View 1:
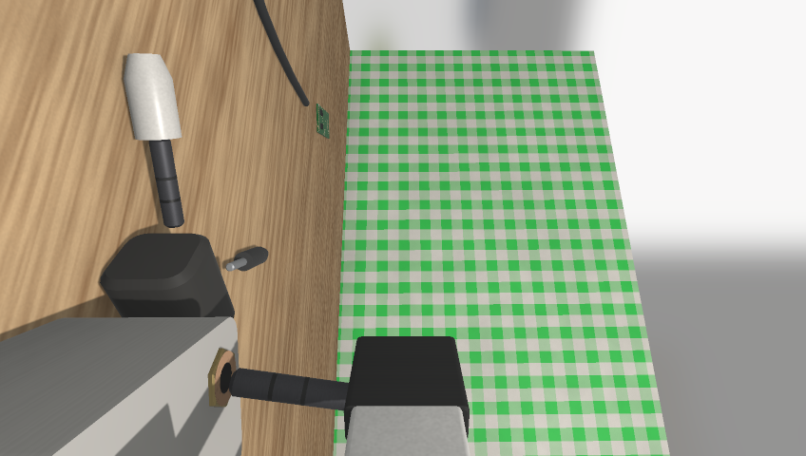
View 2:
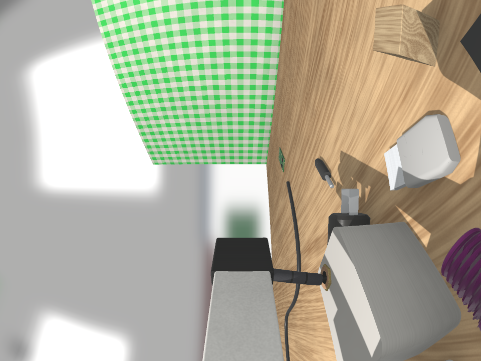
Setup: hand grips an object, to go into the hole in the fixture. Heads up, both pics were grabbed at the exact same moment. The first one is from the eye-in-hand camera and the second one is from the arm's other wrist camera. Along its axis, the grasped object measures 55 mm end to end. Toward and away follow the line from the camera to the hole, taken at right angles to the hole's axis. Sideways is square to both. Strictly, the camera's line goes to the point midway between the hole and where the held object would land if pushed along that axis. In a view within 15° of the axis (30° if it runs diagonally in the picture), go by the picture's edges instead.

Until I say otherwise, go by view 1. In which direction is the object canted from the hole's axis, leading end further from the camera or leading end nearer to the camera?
Nearer

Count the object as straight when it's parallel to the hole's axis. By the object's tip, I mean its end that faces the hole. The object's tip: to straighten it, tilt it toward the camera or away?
Away, by 8°.

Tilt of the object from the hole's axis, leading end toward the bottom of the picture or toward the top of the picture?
Up

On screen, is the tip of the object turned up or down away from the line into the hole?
up

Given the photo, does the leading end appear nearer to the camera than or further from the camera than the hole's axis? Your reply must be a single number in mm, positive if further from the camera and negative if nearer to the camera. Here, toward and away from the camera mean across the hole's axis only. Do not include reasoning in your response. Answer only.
-1.1

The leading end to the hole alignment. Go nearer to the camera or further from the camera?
Further

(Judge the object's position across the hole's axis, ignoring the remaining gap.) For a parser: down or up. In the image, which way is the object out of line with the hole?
down
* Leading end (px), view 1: (232, 381)
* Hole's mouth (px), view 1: (225, 377)
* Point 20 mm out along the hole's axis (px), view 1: (310, 377)
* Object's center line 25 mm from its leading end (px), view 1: (338, 395)
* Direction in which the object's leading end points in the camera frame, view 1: [-0.98, -0.17, -0.10]
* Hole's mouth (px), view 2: (324, 277)
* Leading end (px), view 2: (321, 279)
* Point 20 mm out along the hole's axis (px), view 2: (287, 280)
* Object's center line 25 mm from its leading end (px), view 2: (275, 274)
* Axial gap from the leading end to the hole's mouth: 2.0 mm
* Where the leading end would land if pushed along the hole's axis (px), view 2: (325, 279)
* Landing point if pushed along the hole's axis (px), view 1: (223, 381)

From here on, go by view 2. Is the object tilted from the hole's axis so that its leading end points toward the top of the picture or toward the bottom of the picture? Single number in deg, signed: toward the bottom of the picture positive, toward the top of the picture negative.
9

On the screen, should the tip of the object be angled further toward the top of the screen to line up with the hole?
Yes
